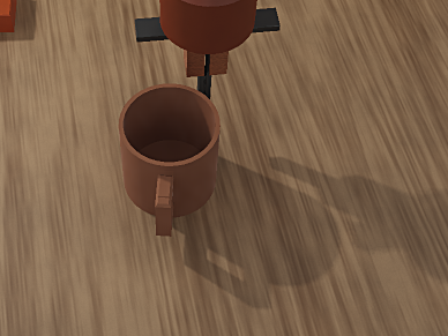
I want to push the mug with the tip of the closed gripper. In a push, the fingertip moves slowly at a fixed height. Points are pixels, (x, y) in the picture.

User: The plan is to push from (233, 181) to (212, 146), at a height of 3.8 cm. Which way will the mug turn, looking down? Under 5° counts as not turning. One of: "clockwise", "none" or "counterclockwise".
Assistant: counterclockwise
